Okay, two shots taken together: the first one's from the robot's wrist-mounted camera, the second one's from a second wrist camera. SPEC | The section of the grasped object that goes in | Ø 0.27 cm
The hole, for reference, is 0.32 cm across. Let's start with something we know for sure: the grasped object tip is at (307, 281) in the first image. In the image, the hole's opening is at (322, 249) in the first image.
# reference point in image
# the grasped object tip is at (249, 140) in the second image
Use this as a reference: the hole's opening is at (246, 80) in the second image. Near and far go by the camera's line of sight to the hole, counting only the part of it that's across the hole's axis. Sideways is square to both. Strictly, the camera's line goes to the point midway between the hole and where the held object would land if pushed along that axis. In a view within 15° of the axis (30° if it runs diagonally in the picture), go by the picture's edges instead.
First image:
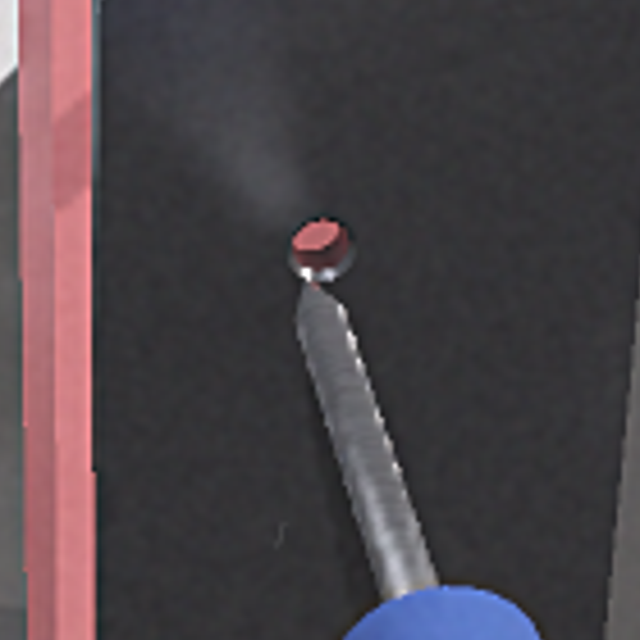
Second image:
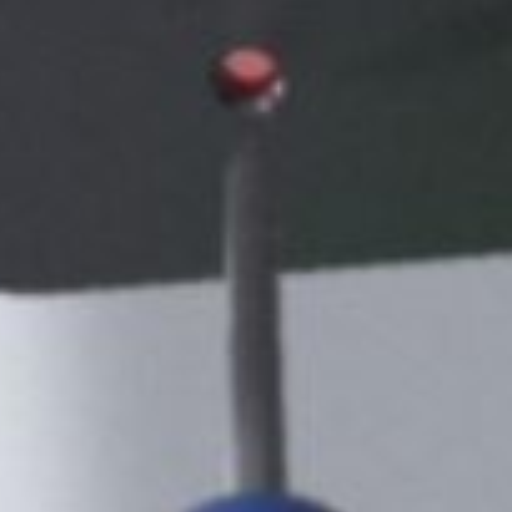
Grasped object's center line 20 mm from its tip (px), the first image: (373, 481)
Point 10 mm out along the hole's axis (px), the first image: (357, 328)
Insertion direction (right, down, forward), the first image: [-0.06, -0.45, 0.89]
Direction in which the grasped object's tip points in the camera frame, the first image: [-0.04, -0.51, 0.86]
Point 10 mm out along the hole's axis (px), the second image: (237, 176)
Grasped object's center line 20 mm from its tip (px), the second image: (255, 361)
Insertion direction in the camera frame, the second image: [0.00, -0.69, 0.72]
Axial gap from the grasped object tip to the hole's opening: 0.0038 m
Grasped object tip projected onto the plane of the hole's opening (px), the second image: (252, 105)
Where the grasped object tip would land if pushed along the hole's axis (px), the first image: (295, 252)

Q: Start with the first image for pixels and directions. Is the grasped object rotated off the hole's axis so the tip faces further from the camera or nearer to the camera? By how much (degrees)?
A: 3° nearer

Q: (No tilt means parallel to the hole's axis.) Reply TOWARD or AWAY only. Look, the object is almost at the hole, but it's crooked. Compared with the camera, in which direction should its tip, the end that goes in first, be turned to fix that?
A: AWAY

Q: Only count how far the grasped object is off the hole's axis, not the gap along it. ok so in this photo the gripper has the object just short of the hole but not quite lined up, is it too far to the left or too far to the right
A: too far to the left

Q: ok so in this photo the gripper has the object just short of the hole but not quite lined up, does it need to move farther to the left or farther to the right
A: farther to the right

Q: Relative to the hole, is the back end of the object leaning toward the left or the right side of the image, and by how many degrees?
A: Toward the left side, 2 degrees

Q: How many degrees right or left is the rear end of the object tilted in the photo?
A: 2° left.
